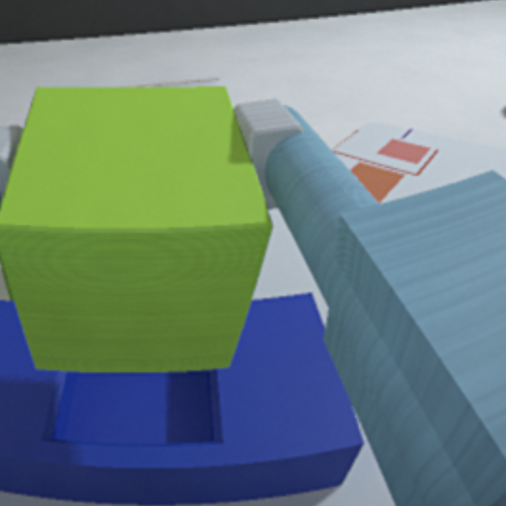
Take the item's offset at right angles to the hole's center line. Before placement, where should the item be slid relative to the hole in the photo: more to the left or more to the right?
It should be slid more to the left.
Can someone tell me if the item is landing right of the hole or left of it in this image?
It's landing right of it.
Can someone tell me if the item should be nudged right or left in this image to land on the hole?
It should be nudged left.
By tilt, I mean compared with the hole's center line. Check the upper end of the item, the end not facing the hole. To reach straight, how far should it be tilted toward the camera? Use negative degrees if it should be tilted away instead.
-13°
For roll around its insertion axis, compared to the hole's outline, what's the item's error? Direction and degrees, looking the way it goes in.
Counterclockwise 4°
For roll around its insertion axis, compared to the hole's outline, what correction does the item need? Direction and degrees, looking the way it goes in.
Clockwise 4°
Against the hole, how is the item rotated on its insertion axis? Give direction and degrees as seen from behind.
Anticlockwise 4°
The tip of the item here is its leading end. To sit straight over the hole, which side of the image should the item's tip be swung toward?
Right
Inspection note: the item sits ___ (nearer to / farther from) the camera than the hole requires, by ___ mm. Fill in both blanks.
Nearer to, 1.8 mm
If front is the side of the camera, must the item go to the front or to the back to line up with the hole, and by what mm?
To the back, 1.8 mm.
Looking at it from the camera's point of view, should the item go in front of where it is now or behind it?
behind
